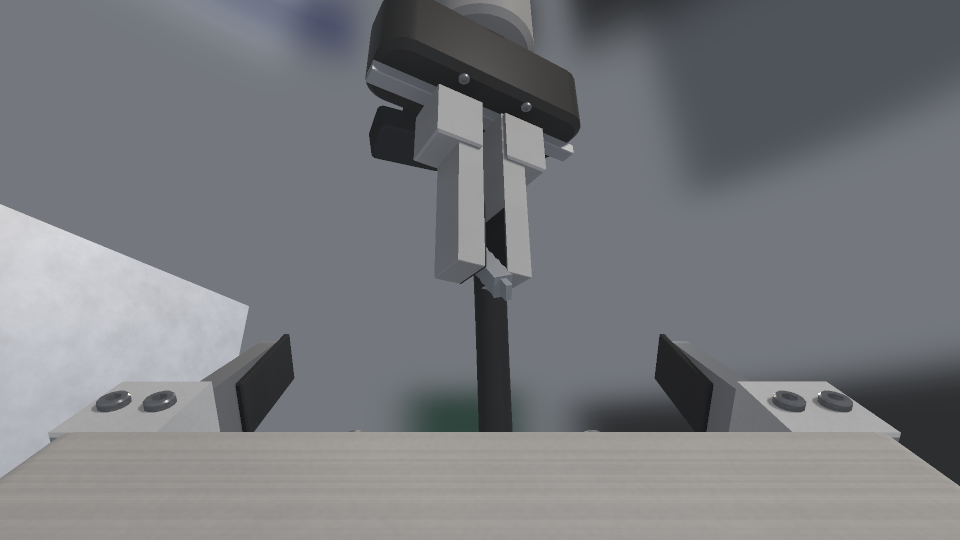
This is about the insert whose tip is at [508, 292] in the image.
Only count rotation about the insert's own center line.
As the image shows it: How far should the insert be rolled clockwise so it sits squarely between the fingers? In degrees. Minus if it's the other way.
23.4
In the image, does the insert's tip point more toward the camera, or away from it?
Toward
